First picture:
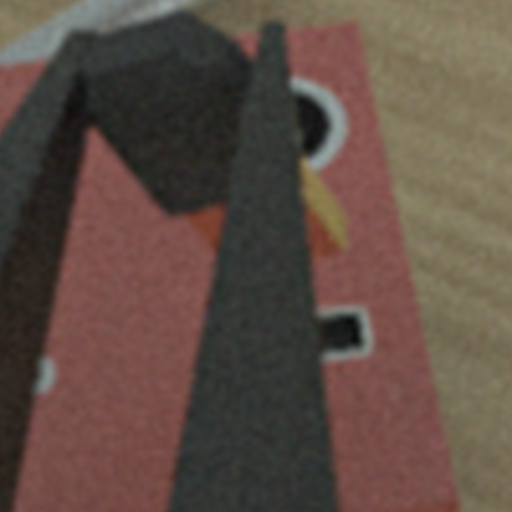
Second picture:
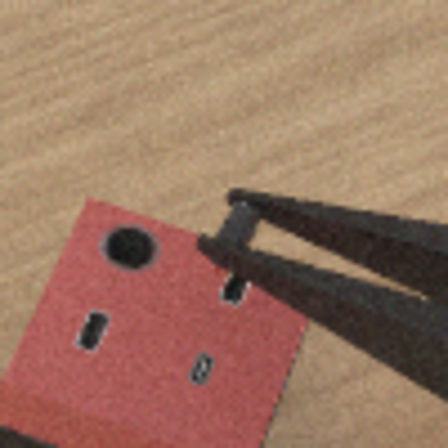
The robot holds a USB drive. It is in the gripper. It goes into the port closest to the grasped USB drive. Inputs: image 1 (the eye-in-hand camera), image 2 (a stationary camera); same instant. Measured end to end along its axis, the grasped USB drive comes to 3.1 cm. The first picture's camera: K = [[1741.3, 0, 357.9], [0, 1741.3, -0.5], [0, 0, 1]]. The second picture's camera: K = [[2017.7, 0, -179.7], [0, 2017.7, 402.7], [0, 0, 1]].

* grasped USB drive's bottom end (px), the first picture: (292, 250)
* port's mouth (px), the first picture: (301, 338)
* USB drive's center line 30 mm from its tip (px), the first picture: (139, 49)
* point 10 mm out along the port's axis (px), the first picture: (294, 273)
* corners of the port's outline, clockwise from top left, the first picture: (236, 327), (359, 310), (366, 349), (241, 367)
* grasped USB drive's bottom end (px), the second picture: (232, 258)
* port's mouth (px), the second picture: (236, 284)
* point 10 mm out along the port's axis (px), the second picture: (243, 262)
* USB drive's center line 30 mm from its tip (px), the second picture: (235, 224)
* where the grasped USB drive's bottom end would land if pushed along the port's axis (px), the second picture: (226, 280)
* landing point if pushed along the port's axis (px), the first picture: (298, 315)
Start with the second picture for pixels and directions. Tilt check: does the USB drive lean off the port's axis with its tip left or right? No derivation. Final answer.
right
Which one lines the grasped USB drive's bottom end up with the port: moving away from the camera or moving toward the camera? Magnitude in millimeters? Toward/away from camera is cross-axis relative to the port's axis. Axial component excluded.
toward, 0.3 mm
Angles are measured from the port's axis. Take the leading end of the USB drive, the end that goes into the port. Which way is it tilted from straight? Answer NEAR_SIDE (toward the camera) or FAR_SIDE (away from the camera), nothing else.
FAR_SIDE
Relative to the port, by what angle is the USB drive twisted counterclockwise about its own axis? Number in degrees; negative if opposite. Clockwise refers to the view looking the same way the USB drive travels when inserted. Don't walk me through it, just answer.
-9
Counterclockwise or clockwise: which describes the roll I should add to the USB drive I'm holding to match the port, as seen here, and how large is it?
Counterclockwise, 9°.
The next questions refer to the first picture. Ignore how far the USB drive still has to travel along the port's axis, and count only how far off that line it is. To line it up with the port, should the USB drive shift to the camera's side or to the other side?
the camera's side
